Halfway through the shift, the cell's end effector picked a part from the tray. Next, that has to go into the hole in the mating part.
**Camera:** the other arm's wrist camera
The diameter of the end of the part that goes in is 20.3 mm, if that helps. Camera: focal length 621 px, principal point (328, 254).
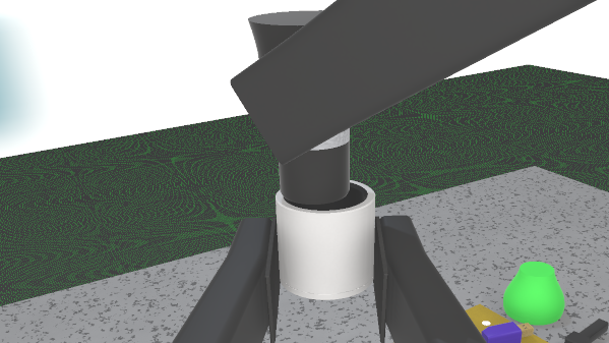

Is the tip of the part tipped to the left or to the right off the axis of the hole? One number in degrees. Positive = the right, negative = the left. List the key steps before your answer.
Tip at (315, 191)
30 mm back along its center line: (312, 88)
If it were straight, that would be at (312, 87)
The difference has a component of 0.5 px to the left
At about 3.69 px/mm, that's 0.5 / 3.69 = 0.1 mm
Its tail end leans asin(0.1 / 30) = 0° that way
Final answer: 0
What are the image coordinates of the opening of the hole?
(325, 194)
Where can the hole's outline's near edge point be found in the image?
(325, 209)
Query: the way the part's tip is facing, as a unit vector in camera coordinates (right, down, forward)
[0.02, 0.89, 0.46]
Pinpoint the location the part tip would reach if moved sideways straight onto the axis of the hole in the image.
(325, 189)
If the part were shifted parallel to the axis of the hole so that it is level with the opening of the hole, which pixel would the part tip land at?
(315, 196)
